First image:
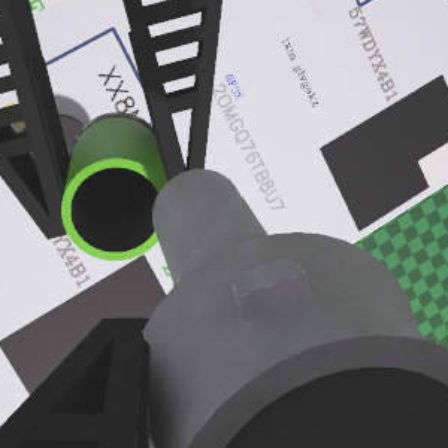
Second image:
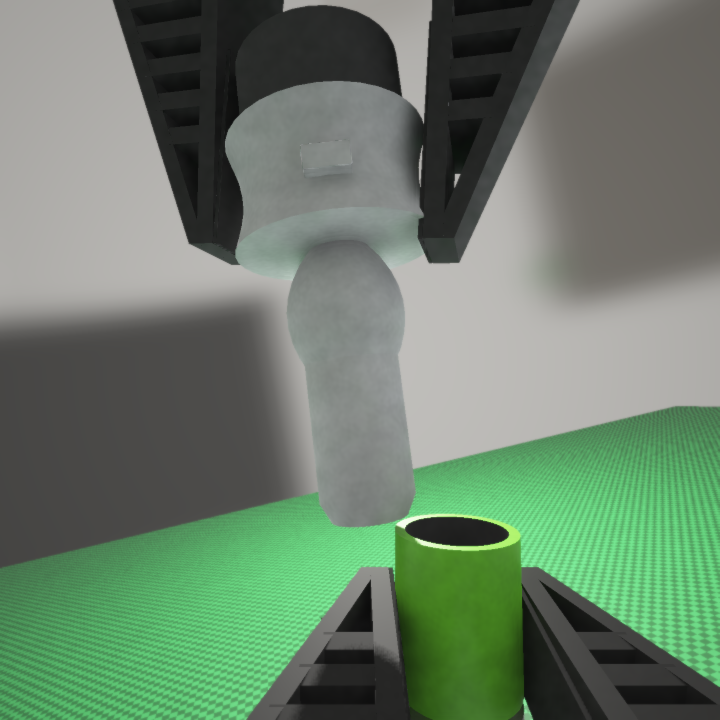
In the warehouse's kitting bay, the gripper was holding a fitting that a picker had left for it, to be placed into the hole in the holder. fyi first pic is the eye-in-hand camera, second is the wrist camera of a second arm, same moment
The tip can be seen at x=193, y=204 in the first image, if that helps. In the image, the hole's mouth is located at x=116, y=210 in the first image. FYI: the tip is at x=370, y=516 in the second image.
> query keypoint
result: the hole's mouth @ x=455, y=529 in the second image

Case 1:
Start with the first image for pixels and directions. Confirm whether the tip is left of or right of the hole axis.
Right

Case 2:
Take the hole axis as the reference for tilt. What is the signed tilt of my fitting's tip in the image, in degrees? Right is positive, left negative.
-7°

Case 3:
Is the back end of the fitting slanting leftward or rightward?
It slants rightward.

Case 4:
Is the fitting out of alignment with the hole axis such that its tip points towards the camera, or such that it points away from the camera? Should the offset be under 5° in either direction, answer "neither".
neither

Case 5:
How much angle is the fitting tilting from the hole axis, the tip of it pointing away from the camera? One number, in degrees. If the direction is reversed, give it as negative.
-1

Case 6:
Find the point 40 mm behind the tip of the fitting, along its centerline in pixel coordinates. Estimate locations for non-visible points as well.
x=289, y=394

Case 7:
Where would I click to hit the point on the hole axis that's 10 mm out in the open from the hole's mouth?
x=115, y=243

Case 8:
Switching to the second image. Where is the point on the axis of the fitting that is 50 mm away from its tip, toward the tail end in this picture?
x=328, y=166

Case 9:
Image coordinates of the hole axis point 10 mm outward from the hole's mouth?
x=454, y=452

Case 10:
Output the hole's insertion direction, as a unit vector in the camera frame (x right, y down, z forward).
[0.00, 1.00, -0.07]

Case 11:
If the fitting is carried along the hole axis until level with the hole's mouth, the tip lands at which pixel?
x=370, y=526

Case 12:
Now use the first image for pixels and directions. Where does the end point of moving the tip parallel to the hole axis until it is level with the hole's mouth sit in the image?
x=192, y=200

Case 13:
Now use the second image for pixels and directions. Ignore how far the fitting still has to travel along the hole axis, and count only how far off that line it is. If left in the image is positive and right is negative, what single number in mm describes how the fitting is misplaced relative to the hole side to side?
+11.3 mm

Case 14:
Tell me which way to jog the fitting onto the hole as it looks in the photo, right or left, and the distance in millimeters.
Right, 11.3 millimeters
